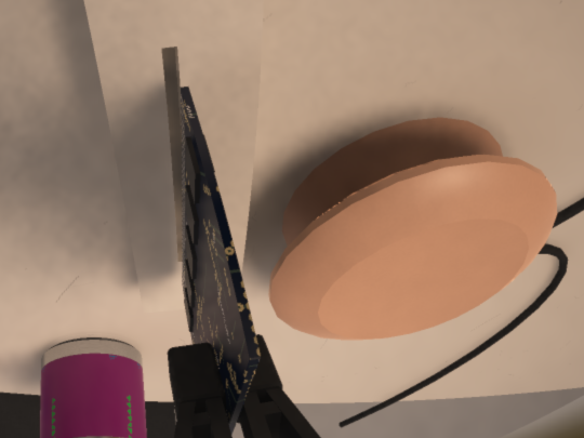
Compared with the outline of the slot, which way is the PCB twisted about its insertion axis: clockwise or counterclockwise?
It's twisted clockwise.
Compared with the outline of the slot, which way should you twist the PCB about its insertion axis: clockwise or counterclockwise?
Twist it counterclockwise.
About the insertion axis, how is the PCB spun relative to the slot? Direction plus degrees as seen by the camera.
CW 2°
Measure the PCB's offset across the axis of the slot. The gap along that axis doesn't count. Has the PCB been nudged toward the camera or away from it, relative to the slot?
Away from it
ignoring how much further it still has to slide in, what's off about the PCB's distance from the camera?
it's too far
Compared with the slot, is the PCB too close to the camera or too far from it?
Too far
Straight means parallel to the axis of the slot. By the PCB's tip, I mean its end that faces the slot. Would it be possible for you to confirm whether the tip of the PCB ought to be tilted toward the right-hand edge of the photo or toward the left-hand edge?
It ought to be tilted toward the right-hand edge.
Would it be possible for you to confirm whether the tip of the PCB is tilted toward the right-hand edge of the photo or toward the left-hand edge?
It is tilted toward the left-hand edge.
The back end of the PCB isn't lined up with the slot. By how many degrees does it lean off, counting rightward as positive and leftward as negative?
+3°
